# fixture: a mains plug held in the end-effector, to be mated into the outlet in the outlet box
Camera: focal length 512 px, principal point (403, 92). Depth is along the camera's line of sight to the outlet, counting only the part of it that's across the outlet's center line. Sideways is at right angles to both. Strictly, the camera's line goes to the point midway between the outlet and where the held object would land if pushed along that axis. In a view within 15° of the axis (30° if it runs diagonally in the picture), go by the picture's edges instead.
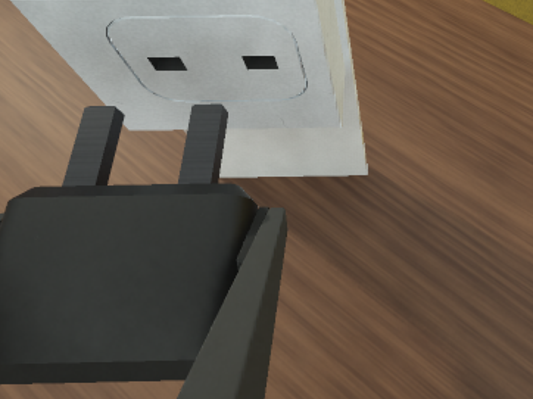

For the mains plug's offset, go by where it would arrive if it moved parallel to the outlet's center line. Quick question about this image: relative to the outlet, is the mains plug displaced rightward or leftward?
It's displaced leftward.

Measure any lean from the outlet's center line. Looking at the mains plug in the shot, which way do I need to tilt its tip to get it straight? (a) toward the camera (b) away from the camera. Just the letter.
b

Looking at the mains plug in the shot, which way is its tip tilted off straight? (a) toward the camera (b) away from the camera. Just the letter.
a

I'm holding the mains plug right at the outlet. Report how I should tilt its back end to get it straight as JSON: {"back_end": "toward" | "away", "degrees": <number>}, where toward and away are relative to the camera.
{"back_end": "toward", "degrees": 6}

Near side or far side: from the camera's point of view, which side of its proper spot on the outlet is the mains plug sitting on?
Near side

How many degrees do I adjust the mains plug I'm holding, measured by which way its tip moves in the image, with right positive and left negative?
3°

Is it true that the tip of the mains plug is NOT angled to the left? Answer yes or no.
no
